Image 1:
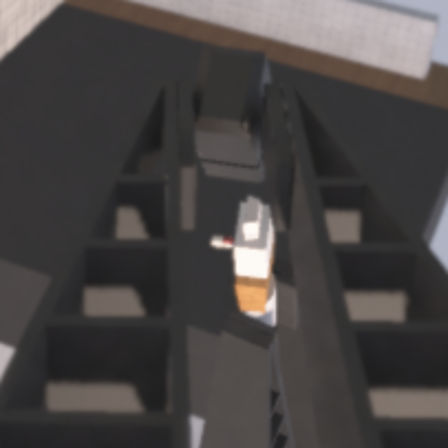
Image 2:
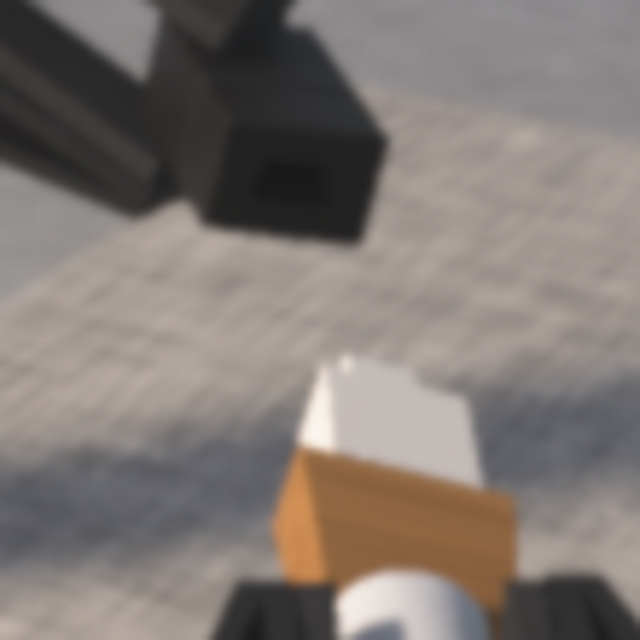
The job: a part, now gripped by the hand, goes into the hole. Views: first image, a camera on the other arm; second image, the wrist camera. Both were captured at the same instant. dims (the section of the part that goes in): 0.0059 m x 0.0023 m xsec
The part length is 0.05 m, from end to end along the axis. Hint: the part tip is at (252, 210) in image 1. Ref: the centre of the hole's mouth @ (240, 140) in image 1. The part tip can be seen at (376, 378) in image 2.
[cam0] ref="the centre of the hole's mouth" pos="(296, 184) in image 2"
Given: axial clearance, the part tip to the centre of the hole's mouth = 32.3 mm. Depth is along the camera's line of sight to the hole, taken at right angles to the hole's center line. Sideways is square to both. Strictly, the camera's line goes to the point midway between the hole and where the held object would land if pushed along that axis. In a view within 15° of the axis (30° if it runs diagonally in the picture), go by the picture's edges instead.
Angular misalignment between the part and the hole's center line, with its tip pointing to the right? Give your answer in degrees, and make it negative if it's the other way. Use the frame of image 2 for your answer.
9
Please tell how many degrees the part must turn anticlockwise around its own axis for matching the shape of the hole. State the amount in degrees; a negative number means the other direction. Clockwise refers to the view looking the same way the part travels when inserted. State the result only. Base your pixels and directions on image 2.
3
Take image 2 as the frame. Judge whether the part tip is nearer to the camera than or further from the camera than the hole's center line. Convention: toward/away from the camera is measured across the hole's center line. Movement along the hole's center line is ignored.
nearer
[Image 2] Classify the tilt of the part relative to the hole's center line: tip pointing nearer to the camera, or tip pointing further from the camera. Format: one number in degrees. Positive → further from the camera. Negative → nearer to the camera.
8
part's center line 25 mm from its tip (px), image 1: (255, 268)
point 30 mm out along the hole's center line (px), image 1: (255, 192)
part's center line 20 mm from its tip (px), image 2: (395, 521)
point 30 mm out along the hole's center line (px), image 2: (408, 364)
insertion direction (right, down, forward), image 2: [-0.19, -0.51, 0.84]
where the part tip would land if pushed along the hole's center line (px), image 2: (259, 182)
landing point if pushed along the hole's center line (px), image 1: (236, 157)
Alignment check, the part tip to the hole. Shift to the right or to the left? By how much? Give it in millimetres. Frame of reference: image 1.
1.4 mm right
